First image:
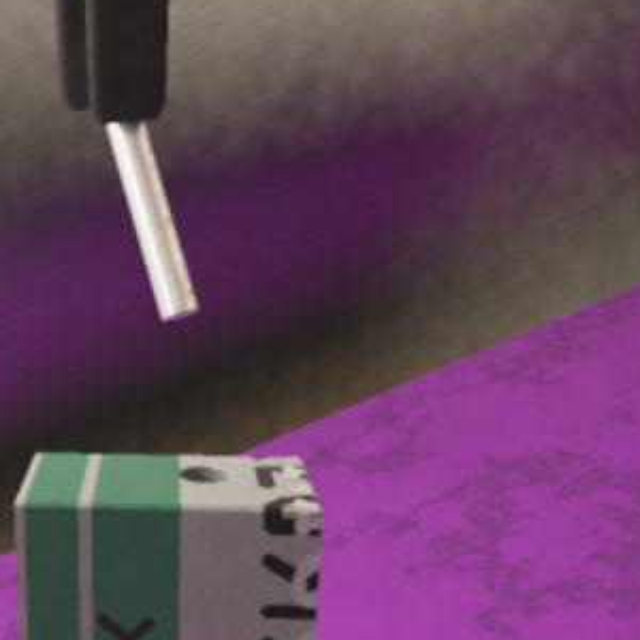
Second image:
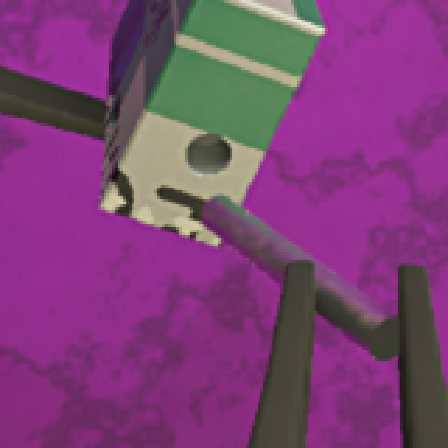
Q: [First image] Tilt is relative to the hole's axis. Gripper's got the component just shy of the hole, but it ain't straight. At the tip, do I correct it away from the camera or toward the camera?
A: Away

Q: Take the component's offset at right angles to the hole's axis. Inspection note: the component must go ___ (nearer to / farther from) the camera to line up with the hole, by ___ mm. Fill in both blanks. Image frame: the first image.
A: Farther from, 1.4 mm

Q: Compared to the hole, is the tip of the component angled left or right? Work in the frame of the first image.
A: Right.

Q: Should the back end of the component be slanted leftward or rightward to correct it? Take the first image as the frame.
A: It should be slanted rightward.

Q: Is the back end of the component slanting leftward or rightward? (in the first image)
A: It slants leftward.

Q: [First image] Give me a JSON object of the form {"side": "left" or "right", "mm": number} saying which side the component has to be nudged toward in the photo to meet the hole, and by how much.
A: {"side": "right", "mm": 3.1}
